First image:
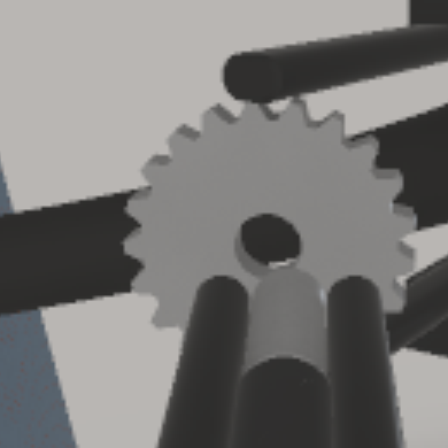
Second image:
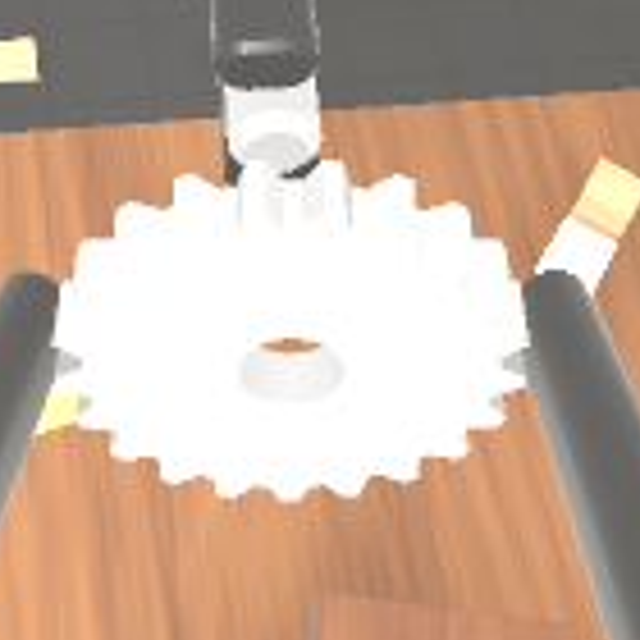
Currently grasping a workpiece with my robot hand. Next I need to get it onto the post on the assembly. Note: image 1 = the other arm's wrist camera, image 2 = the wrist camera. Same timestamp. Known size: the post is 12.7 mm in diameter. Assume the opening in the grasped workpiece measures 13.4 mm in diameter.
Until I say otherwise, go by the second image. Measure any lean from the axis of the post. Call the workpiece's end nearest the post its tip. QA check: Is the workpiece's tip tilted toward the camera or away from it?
The tip is tilted 5° away from the camera.

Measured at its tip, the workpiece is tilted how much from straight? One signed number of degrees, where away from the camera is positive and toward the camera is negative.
+5°

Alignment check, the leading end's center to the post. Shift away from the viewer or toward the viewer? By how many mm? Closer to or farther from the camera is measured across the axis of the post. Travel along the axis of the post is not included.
toward, 4.6 mm

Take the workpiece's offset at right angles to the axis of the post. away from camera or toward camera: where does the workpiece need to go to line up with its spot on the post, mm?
toward camera, 4.6 mm

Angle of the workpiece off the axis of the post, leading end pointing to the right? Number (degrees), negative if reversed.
3

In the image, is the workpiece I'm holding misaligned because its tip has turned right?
Yes
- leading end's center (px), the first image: (267, 246)
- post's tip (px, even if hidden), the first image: (289, 297)
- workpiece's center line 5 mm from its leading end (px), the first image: (271, 239)
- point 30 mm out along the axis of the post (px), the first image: (291, 237)
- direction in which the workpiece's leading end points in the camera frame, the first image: [-0.09, 0.20, -0.97]
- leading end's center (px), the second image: (291, 320)
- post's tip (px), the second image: (275, 153)
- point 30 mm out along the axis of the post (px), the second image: (291, 344)
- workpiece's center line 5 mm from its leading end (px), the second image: (291, 353)
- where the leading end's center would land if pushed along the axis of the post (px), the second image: (279, 174)
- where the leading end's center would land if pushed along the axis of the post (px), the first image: (262, 295)

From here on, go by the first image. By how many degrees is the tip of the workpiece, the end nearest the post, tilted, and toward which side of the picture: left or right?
6° to the left

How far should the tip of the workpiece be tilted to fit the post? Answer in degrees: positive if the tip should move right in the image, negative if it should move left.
+6°

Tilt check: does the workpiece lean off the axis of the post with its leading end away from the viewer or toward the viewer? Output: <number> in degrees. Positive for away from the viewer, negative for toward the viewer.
-3

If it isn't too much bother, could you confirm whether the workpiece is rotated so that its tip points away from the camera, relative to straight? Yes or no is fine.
No
